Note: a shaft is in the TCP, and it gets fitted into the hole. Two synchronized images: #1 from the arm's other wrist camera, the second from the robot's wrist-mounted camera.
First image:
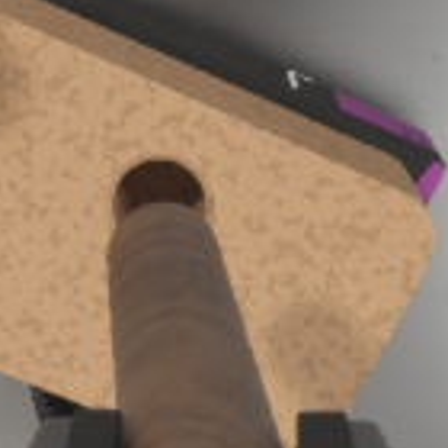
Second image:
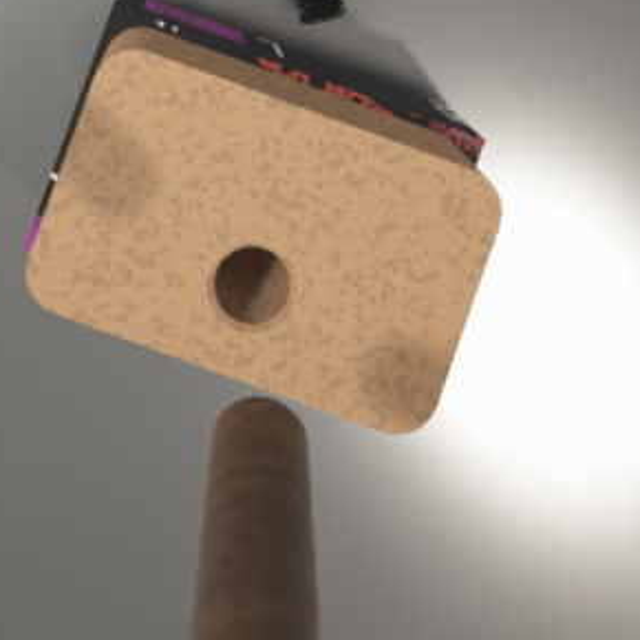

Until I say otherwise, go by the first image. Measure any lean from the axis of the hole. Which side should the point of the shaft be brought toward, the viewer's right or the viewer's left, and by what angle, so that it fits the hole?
The viewer's right, 5.4°
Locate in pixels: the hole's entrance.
[158, 208]
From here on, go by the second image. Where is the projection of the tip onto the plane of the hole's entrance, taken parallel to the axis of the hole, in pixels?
[242, 313]
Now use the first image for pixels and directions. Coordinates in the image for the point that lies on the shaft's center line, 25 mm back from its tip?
[172, 305]
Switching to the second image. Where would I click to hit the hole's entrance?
[252, 287]
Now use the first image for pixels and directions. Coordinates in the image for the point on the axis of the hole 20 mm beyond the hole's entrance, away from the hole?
[155, 235]
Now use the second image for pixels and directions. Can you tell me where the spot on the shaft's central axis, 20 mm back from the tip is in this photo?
[257, 512]
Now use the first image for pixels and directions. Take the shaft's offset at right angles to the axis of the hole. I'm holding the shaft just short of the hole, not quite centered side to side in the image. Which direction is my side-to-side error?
Rightward.
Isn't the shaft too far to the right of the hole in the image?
Yes
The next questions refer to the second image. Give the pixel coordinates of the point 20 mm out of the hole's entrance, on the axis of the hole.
[258, 323]
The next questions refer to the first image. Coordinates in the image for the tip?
[163, 258]
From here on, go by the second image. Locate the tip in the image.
[259, 446]
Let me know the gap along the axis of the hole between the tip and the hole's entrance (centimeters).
5.77
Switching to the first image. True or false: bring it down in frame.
True
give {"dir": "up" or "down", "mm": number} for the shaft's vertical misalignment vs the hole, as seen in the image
{"dir": "up", "mm": 6.8}
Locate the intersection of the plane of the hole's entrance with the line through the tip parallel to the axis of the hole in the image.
[172, 178]
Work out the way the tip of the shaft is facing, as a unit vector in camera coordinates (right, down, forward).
[-0.05, -0.45, 0.89]
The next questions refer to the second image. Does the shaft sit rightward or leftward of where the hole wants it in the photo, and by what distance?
Leftward, 3.6 mm
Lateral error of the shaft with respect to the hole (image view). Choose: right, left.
Left
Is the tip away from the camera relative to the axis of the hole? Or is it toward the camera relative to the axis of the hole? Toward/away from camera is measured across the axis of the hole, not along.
Away
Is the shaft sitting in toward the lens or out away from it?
out
